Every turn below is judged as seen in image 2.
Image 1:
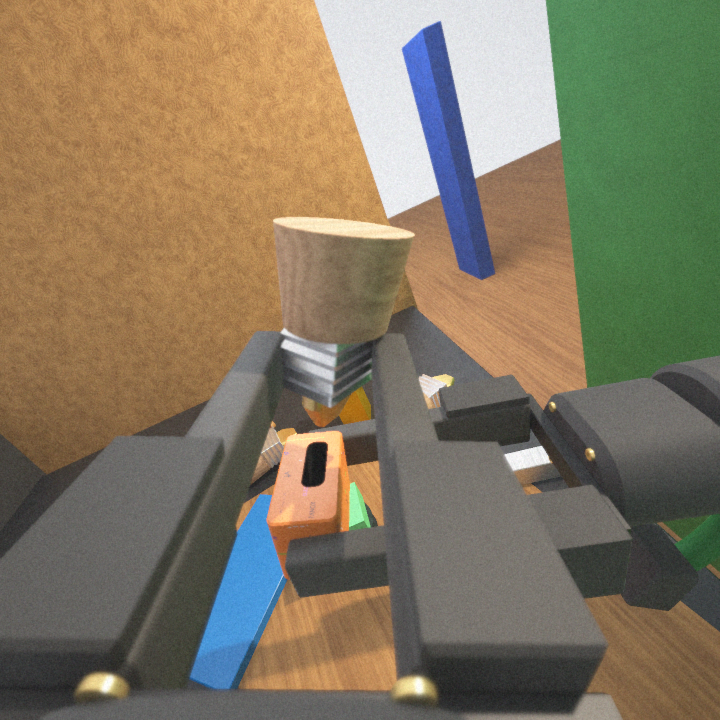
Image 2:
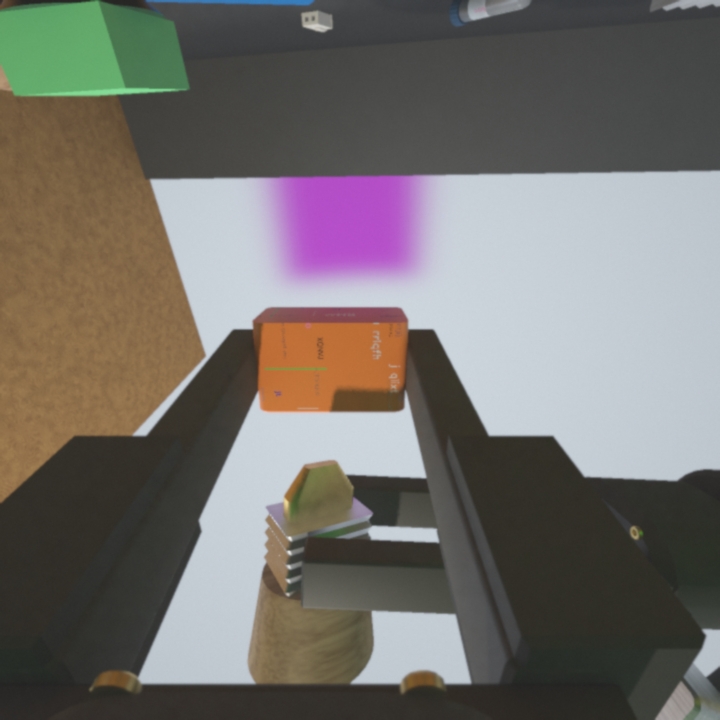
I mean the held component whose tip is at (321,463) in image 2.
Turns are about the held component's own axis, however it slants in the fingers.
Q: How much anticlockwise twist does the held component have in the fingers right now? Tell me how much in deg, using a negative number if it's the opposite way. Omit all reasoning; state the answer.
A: 31

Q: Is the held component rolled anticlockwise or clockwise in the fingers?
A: anticlockwise
